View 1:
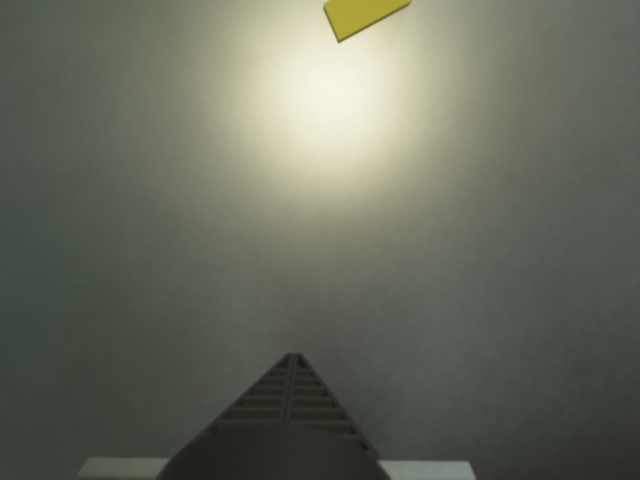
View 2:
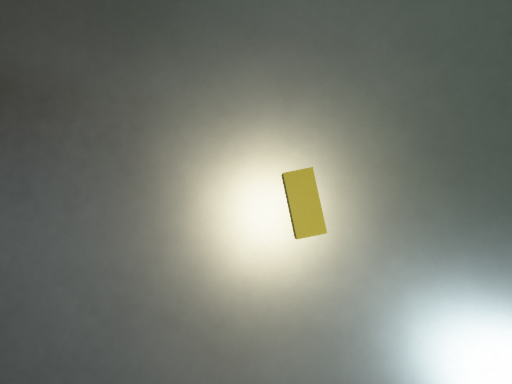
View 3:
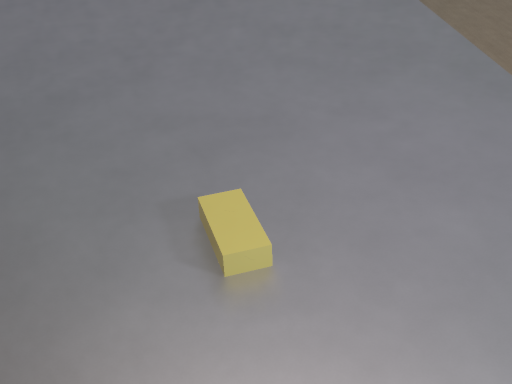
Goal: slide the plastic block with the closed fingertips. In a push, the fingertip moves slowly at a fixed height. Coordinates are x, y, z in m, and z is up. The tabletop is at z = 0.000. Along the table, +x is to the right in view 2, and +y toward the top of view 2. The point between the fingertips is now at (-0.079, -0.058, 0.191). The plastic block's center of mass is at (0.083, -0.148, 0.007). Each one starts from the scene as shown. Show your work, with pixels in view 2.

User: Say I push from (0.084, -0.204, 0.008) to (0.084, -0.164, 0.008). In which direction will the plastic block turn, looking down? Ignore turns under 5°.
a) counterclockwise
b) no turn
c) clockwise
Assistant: Center of mass: (303, 203)
Path: (305, 266) to (304, 221)
The line of the push goes through the center of mass.
That leaves almost no lever to turn it.
Answer: b

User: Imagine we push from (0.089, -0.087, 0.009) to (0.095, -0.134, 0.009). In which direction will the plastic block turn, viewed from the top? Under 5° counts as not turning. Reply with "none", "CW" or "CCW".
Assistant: Center of mass: (303, 203)
Path: (309, 136) to (316, 186)
Looking along the push, its line passes 0.014 m left of the center of mass.
Pushing on the left turns it clockwise.
Answer: CW

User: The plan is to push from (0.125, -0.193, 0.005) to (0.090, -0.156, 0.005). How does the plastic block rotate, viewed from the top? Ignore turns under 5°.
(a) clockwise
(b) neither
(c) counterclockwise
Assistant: Center of mass: (303, 203)
Path: (350, 253) to (310, 211)
Looking along the push, its line passes 0.001 m left of the center of mass.
The fingertip meets that side 51° from head-on, so it slides along it, and the force ends up left of the center of mass.
That turns it clockwise.
Answer: a

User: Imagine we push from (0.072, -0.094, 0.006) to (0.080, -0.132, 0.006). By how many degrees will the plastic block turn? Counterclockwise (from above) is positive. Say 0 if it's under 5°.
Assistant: Center of mass: (303, 203)
Path: (290, 143) to (299, 185)
The line of the push goes through the center of mass.
That leaves almost no lever to turn it.
Answer: 0
